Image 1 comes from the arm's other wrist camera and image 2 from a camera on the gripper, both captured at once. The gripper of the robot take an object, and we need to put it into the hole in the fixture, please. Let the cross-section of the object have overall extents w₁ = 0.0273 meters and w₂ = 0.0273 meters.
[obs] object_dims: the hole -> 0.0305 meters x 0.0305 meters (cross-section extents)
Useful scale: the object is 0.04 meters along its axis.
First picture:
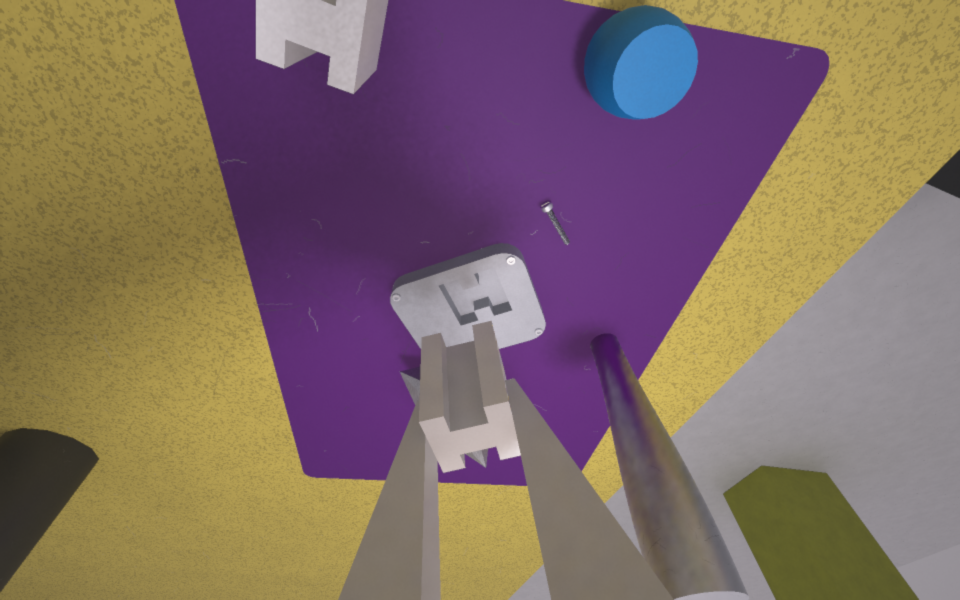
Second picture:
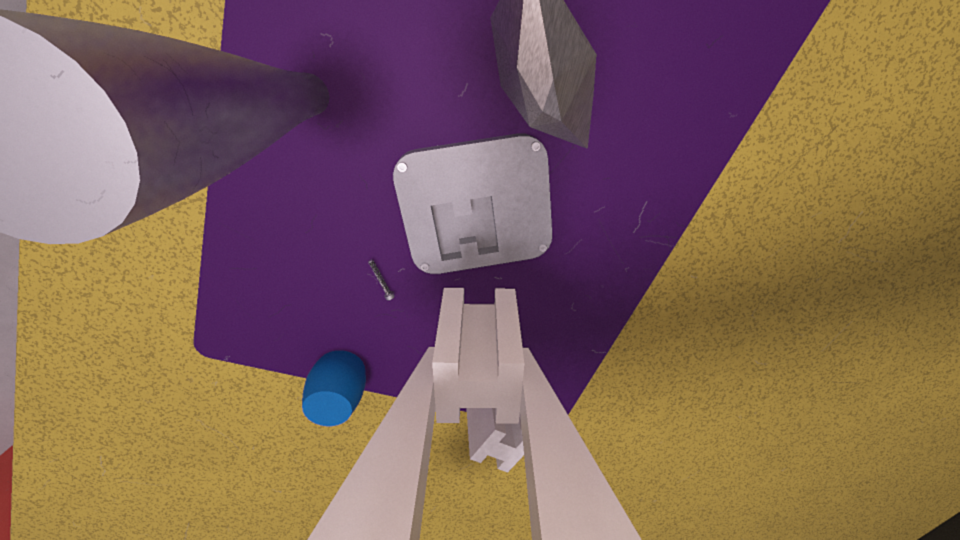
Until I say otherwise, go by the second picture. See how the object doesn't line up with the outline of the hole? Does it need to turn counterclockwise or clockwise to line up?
counterclockwise
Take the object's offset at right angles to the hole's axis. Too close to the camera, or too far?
Too far.
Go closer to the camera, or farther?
Closer.
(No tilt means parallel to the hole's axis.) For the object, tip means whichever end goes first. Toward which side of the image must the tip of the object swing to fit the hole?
Left
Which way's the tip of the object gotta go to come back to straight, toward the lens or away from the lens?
Away
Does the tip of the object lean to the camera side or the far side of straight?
It leans to the camera side, by 4°.
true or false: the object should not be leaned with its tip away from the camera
false
